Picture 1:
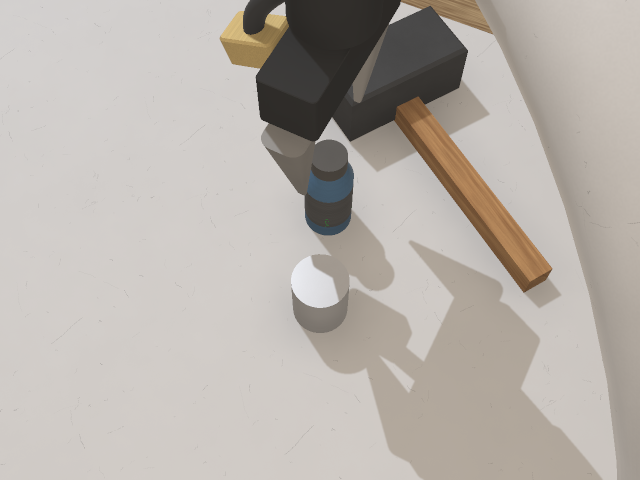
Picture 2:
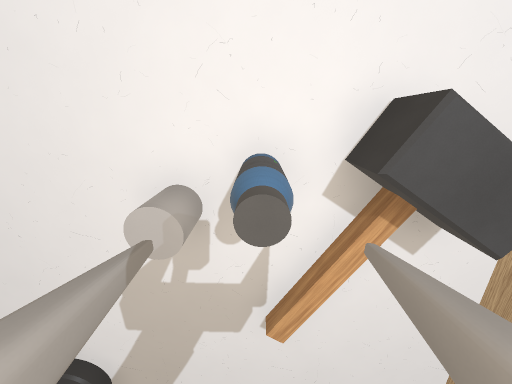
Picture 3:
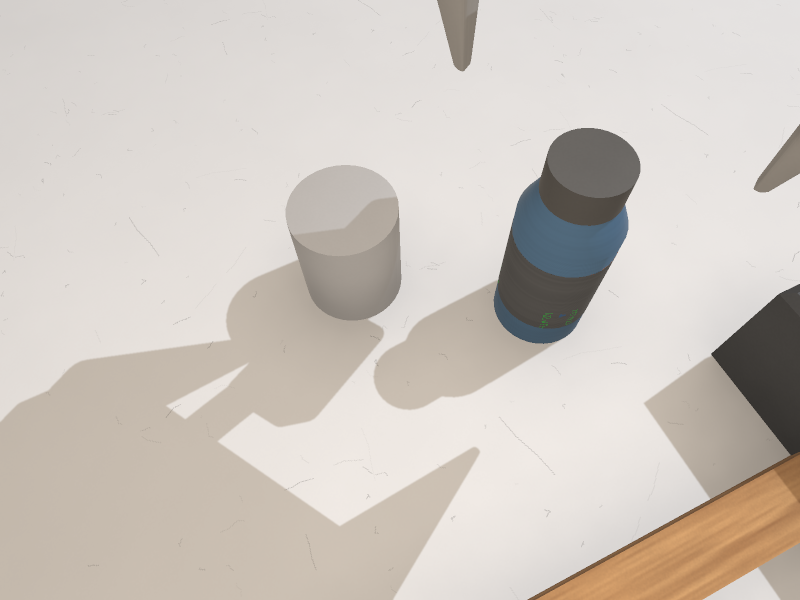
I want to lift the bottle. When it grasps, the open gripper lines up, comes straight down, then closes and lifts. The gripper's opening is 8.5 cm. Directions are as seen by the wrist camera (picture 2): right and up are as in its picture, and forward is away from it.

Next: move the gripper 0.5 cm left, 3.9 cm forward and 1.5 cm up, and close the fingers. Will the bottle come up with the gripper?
Yes.

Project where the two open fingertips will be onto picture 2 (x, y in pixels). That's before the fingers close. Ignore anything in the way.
[177, 202] and [320, 204]

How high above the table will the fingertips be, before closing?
6.8 cm

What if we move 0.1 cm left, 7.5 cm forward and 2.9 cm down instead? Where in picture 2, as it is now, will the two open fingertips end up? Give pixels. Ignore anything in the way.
[201, 257] and [312, 259]

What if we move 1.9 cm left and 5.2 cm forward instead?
[163, 225] and [293, 227]

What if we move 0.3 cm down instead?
[152, 252] and [364, 255]

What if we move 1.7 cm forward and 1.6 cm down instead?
[170, 268] and [345, 271]

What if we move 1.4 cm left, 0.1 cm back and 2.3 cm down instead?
[116, 304] and [332, 308]

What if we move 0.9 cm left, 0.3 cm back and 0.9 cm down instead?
[126, 270] and [345, 274]

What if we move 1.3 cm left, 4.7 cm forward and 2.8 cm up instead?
[169, 182] and [304, 183]
